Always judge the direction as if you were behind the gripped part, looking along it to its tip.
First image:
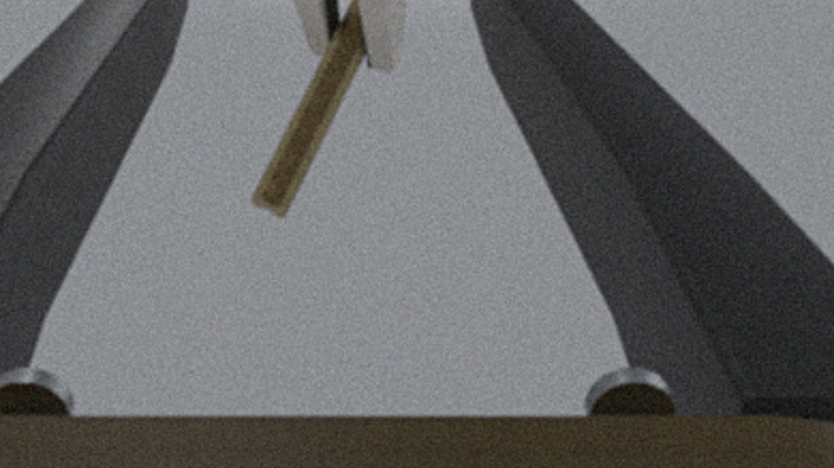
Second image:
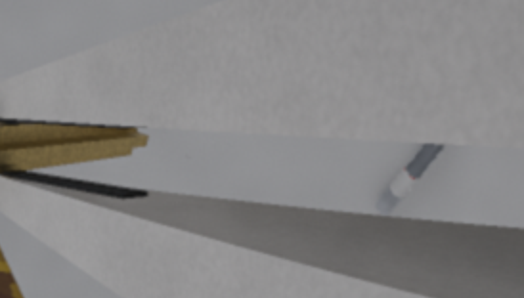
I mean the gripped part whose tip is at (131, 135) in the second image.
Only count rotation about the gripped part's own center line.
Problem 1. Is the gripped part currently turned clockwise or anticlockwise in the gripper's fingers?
Clockwise
